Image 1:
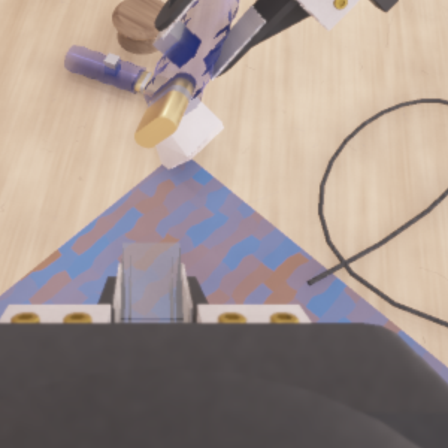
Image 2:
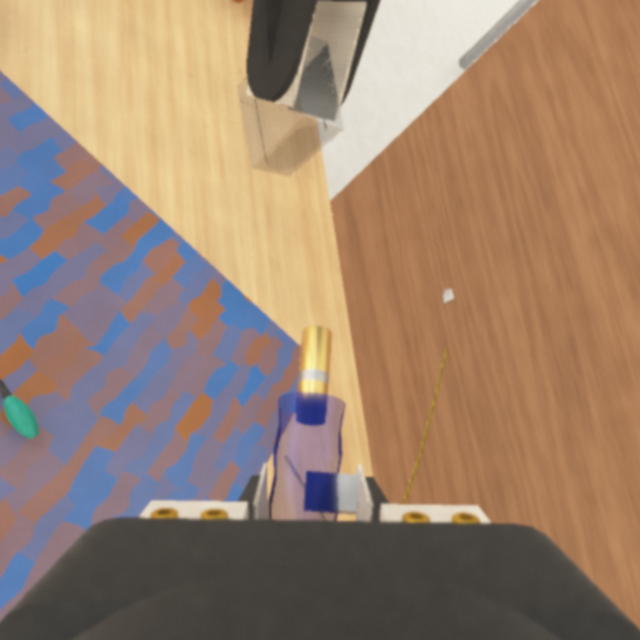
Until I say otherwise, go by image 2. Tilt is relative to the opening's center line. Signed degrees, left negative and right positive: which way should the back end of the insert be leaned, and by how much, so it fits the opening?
+13°
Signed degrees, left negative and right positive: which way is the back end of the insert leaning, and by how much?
-13°
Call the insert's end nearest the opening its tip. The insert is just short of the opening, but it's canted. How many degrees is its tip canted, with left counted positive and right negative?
-13°
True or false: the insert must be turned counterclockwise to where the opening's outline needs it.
False
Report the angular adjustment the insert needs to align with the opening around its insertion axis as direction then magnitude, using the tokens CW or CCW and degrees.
CW 38
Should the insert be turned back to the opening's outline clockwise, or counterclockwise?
clockwise
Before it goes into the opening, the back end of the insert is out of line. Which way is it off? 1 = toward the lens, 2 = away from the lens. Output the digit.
1
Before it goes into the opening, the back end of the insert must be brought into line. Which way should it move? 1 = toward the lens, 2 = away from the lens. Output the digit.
2
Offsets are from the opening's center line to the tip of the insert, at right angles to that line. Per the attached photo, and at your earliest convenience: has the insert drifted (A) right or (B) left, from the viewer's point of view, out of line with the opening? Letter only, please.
B
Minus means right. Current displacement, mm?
3.7 mm
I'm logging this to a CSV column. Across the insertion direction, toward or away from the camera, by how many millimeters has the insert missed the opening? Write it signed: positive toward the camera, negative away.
-1.7
